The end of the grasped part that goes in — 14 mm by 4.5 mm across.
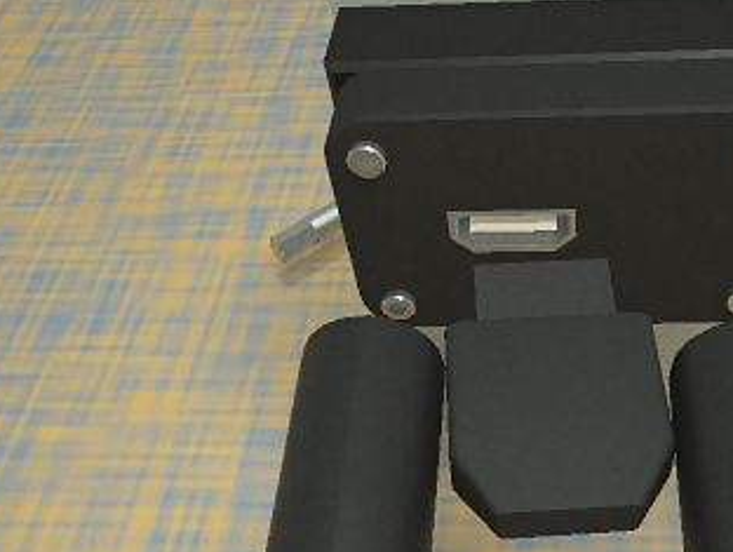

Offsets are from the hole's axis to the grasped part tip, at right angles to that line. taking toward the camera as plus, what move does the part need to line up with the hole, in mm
-13 mm
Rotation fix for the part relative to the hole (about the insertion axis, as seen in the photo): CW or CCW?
CCW
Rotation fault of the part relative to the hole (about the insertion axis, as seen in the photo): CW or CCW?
CW
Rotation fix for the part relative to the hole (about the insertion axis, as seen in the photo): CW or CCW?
CCW
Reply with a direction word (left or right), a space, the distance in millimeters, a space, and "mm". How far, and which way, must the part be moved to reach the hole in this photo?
left 4 mm
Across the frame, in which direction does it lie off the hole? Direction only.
right
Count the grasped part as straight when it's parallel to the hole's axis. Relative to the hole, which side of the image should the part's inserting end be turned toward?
Right
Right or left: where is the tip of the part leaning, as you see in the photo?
left
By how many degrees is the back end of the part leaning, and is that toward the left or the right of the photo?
6.7°, toward the right.
